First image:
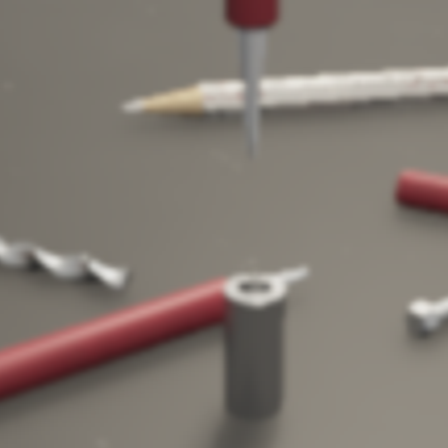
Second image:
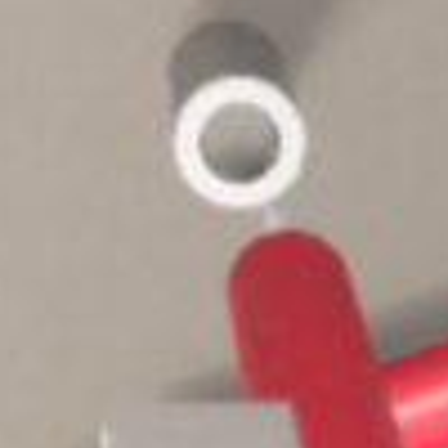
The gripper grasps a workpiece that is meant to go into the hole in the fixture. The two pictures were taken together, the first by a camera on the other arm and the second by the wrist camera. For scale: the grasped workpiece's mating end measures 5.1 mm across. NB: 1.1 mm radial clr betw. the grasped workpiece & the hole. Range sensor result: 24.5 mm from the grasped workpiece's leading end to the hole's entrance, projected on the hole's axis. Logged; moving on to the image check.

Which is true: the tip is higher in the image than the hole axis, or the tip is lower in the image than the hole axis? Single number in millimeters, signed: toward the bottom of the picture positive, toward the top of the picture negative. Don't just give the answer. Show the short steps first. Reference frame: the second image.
Tip at (268, 211), hole at (240, 143)
Gap along the axis ≈ 24.5 mm
Pushed straight in, it lands at (251, 139)
Its miss has a component of 3.8 px toward the top of the picture
Scale that way ≈ 11.77 px/mm
Offset = 3.8 / 11.77 = 0.3 mm
=> -0.3
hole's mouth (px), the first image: (254, 287)
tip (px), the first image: (251, 157)
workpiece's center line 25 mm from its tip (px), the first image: (252, 4)
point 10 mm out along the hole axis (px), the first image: (255, 235)
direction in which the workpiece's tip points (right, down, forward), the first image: [0.00, 0.82, 0.57]
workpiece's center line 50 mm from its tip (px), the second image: (318, 408)
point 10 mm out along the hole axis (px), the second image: (246, 170)
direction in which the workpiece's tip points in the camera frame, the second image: [0.00, 0.00, 1.00]
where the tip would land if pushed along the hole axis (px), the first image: (250, 288)
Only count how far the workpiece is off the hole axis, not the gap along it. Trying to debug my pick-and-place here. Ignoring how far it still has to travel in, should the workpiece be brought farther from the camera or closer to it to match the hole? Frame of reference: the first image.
Farther
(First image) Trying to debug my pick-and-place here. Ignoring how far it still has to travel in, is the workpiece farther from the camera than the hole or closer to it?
Closer
